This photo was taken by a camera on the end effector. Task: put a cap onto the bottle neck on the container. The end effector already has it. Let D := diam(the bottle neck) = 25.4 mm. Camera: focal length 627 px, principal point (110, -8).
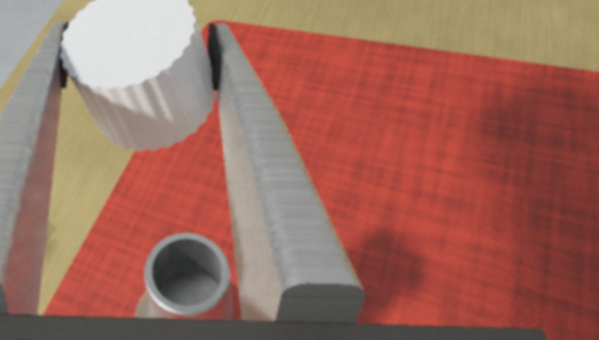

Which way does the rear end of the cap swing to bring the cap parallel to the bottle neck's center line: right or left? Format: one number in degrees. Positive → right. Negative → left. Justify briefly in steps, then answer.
Leading end at (153, 95)
20 mm back along its center line: (129, 39)
If it were straight, that would be at (144, 32)
The difference has a component of 16.3 px left
At about 4.56 px/mm, that's 16.3 / 4.56 = 3.6 mm
Its rear end leans asin(3.6 / 20) = 10° that way, so its leading end points right
Answer: +10
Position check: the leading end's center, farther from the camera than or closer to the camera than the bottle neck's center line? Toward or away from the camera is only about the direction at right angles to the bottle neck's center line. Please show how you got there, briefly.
Leading end at (153, 95), bottle neck at (186, 270)
Gap along the axis ≈ 69.3 mm
Pushed straight on, it lands at (176, 253)
Its miss has a component of 18.0 px farther from the camera
Scale that way ≈ 3.16 px/mm
Offset = 18.0 / 3.16 = 5.7 mm
Answer: Farther
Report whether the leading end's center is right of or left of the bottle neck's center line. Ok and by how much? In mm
Left, 2.2 mm
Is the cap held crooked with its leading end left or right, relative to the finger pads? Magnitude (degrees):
Right, 17°
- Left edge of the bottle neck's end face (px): (146, 275)
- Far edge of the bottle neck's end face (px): (181, 233)
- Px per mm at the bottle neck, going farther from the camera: 3.2
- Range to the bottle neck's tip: 20.5 cm
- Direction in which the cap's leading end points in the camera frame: [0.31, 0.72, 0.62]
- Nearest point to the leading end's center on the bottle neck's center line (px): (165, 112)
